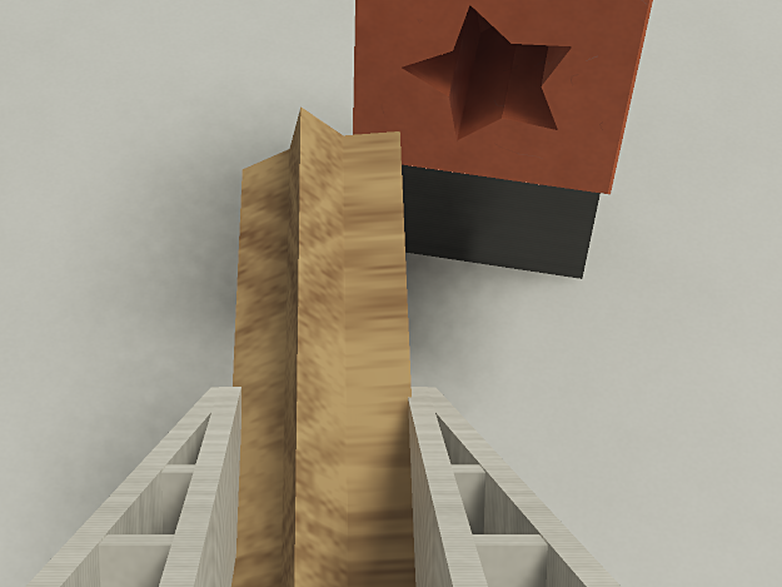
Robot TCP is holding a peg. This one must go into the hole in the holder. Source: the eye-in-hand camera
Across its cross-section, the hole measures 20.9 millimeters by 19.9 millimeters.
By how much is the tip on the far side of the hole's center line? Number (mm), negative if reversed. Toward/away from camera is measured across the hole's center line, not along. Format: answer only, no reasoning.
8.6
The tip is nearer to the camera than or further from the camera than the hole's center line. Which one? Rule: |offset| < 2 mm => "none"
further
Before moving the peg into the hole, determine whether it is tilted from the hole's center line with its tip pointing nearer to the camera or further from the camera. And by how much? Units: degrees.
2° further
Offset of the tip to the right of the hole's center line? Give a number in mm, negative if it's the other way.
-16.5
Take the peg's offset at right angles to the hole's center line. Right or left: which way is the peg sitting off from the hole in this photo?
left
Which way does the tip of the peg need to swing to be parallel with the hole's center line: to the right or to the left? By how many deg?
11° right
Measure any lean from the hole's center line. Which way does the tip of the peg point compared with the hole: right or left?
Left
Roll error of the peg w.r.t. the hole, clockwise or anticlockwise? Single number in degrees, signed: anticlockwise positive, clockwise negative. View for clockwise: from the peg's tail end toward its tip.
0
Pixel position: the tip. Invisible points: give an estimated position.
(328, 164)
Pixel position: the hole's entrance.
(491, 79)
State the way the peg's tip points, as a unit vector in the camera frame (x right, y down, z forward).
[0.00, -0.81, 0.59]
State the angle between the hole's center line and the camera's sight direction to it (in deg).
41
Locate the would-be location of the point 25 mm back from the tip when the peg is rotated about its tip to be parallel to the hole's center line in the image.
(283, 320)
